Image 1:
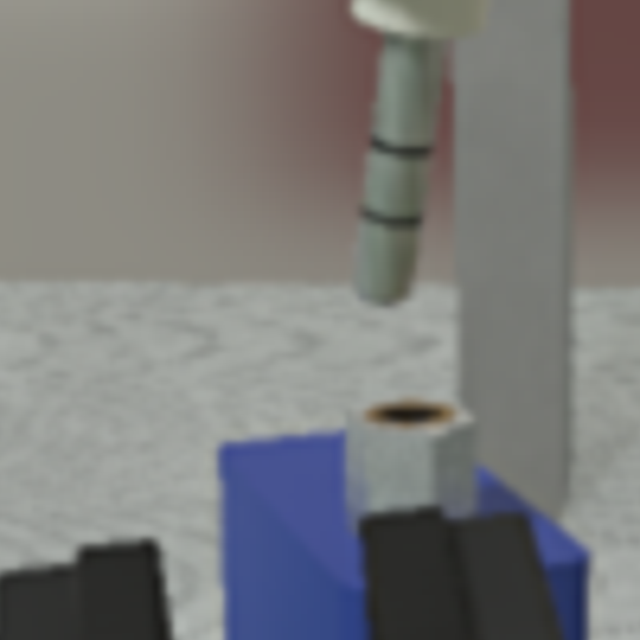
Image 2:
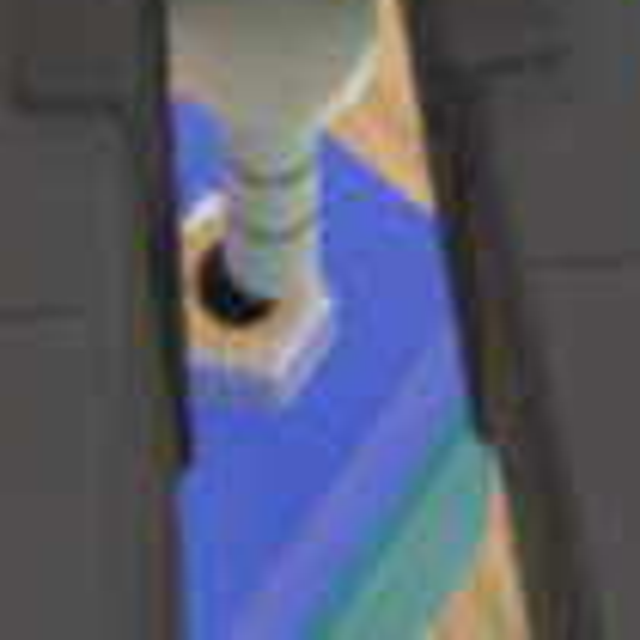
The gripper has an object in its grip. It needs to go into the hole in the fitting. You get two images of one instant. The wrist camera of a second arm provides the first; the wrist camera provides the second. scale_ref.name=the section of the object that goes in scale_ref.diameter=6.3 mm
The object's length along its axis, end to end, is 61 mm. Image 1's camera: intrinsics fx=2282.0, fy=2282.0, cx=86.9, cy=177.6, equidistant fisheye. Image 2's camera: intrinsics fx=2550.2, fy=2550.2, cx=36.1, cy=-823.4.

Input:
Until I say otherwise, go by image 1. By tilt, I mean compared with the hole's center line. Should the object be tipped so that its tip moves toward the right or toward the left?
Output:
Its tip should move toward the right.
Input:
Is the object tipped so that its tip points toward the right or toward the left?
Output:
Its tip points toward the left.
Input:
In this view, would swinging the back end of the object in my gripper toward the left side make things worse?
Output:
No
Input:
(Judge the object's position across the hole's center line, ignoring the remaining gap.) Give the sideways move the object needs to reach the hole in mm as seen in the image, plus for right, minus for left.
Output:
+2.9 mm
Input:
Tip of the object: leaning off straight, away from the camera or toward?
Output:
Away
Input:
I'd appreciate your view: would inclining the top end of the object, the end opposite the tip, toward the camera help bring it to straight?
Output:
No
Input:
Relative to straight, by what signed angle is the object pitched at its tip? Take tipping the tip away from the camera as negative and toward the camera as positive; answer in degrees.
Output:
-9°
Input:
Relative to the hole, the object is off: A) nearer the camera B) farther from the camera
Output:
A
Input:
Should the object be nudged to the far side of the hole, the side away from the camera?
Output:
Yes
